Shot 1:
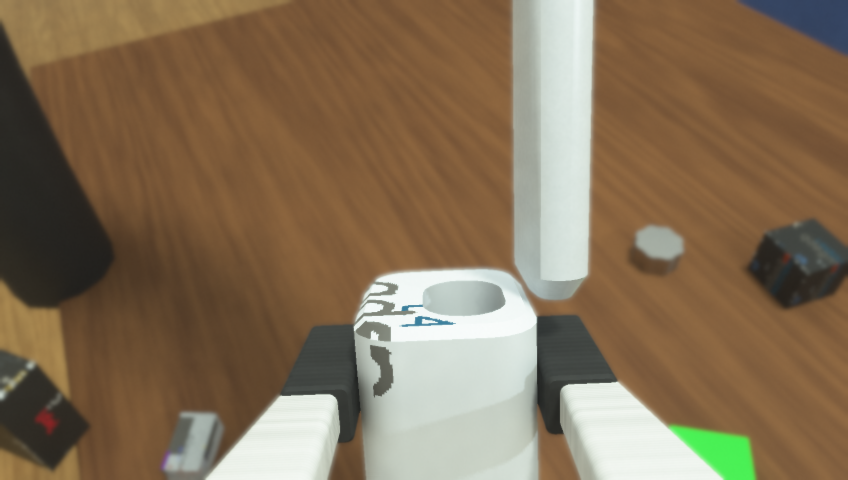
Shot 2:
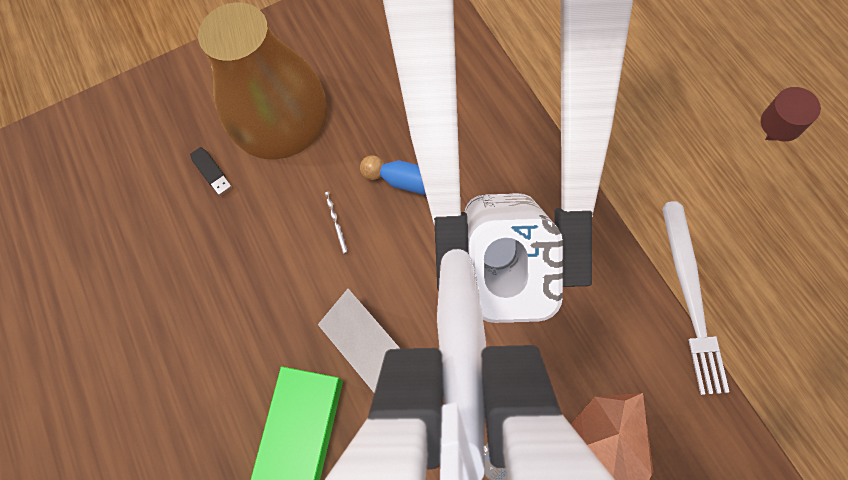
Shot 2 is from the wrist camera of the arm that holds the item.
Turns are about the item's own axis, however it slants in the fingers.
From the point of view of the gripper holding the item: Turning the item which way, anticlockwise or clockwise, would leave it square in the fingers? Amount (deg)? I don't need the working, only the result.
Clockwise, 12.4°
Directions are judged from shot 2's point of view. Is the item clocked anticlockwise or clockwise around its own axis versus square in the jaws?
Anticlockwise
